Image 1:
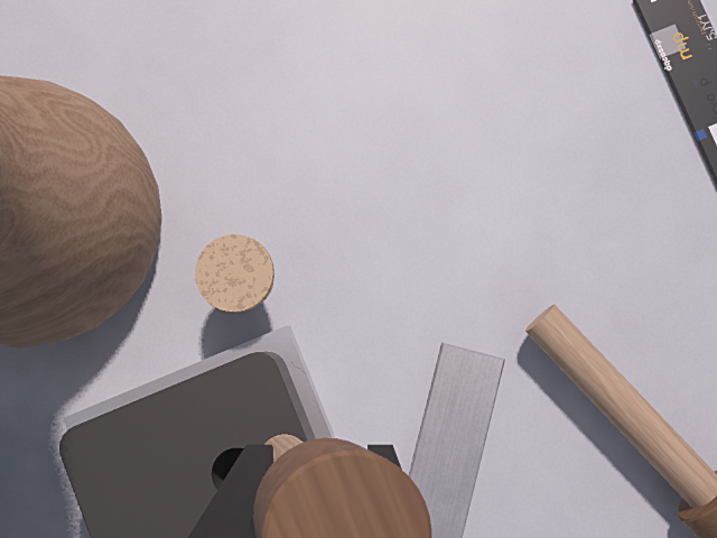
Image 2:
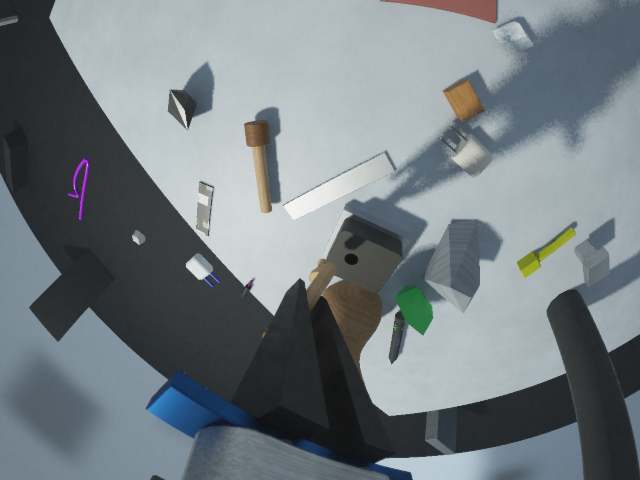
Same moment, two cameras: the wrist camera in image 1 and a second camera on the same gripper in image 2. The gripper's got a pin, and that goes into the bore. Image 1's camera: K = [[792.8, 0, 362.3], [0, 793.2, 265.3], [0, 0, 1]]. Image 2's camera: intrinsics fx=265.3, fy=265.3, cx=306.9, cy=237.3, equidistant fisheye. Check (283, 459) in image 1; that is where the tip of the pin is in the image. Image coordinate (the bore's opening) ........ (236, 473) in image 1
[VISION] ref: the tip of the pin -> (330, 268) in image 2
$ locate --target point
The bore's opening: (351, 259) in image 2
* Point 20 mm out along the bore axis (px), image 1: (222, 487)
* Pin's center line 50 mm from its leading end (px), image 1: (312, 494)
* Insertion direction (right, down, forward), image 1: [0.00, 0.10, 0.99]
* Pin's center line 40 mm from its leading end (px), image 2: (309, 298)
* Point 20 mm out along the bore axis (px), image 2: (347, 274)
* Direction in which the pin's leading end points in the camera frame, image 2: [0.42, -0.44, 0.79]
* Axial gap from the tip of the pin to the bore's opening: 21 mm
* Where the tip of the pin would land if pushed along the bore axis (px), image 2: (335, 252)
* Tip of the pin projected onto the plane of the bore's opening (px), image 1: (292, 447)

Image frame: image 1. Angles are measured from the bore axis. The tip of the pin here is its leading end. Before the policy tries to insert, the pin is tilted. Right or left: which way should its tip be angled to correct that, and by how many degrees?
Right, 11 degrees

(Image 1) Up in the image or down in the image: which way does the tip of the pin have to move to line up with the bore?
Down

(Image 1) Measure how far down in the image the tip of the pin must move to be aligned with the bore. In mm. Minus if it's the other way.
+6

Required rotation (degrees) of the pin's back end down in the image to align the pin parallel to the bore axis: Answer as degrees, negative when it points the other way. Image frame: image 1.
+2
